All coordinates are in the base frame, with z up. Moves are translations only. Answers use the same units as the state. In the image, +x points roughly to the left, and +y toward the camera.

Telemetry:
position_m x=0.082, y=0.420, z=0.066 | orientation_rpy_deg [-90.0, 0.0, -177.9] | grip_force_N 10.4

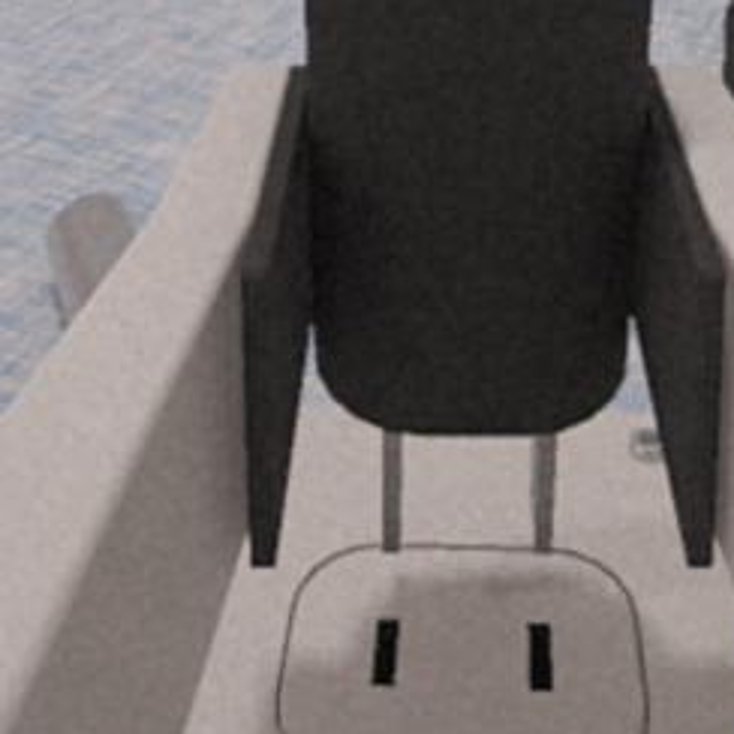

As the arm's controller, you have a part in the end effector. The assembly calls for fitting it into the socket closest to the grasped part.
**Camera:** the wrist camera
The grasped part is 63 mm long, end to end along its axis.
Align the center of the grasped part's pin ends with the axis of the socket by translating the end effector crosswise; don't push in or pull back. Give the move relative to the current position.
x=0.000, y=0.007, z=0.000
